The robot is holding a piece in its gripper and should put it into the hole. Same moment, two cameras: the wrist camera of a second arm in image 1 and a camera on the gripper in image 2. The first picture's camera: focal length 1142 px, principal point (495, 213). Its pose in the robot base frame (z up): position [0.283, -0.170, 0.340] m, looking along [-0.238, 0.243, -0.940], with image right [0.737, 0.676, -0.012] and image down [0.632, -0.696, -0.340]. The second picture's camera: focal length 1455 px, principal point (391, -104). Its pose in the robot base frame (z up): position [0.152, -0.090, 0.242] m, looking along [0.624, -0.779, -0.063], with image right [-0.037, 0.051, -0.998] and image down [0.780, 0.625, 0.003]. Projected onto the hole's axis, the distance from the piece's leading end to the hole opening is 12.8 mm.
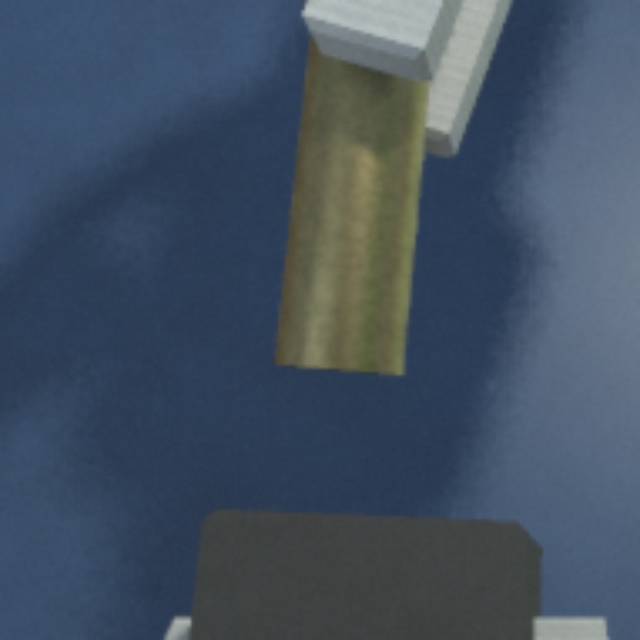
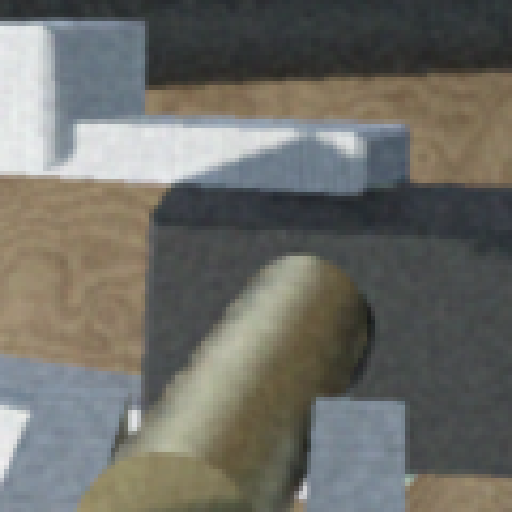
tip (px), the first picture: (338, 370)
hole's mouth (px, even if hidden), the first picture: (384, 524)
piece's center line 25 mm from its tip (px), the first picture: (366, 92)
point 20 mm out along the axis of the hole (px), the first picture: (400, 292)
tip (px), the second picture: (302, 321)
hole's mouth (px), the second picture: (313, 337)
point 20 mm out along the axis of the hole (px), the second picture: (306, 406)
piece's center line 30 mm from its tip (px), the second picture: (217, 463)
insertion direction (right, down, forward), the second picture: [-0.02, 0.02, 1.00]
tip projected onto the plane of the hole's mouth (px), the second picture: (307, 285)
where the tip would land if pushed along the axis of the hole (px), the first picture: (326, 521)
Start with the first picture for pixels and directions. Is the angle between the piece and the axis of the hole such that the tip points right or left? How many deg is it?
left, 1°
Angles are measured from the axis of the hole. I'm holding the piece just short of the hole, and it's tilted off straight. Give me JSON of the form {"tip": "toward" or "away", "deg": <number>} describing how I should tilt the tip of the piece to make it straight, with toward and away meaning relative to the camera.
{"tip": "toward", "deg": 9}
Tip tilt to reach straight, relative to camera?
9° toward the camera.
